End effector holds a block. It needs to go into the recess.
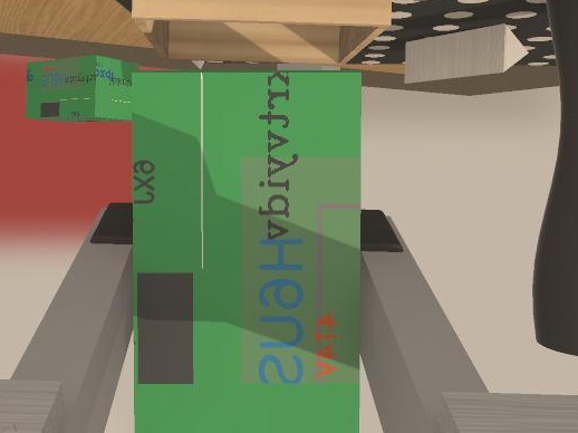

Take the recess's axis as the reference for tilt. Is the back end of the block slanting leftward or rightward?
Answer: It slants rightward.
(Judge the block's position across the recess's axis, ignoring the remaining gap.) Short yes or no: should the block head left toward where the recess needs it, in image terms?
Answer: No
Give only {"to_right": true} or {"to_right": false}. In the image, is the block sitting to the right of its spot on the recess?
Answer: {"to_right": false}
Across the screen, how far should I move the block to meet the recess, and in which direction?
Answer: 2.5 mm to the right
